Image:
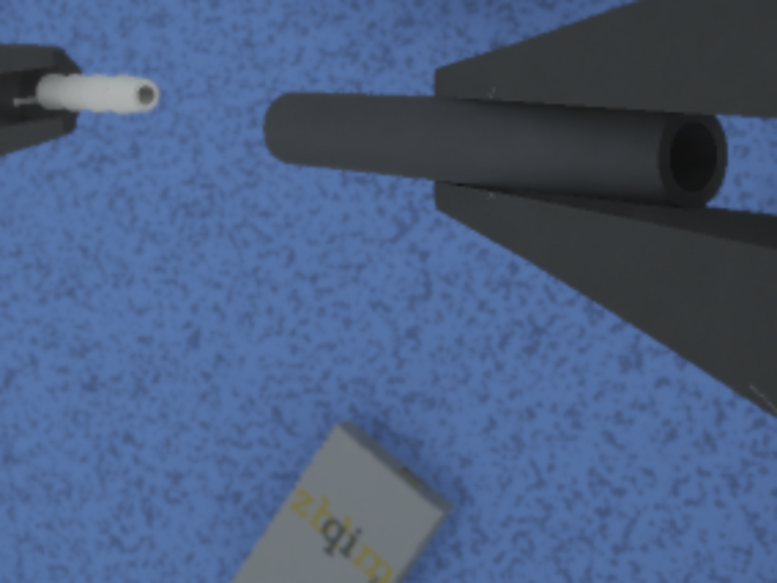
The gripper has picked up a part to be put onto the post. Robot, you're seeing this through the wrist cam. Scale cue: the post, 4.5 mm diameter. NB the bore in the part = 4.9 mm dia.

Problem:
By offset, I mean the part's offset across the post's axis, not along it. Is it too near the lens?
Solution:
No

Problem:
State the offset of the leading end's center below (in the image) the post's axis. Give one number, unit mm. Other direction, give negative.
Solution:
2.7

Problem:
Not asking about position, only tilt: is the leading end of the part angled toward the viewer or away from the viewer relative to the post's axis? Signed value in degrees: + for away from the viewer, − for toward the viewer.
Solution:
5

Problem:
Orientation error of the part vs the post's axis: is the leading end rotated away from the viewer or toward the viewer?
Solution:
Away

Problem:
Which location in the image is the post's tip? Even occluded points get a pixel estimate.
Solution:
(146, 95)

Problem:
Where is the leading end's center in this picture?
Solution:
(291, 127)

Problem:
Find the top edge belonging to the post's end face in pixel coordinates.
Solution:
(146, 79)

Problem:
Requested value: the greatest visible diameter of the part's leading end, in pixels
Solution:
73

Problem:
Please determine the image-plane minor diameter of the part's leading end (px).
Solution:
59

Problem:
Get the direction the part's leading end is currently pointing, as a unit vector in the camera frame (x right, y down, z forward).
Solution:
[-0.51, -0.01, 0.86]

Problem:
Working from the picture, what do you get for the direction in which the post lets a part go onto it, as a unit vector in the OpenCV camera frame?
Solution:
[-0.58, -0.01, 0.82]

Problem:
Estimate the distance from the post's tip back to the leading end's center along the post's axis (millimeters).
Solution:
24.2

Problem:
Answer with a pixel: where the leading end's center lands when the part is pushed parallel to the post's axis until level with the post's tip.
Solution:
(152, 119)
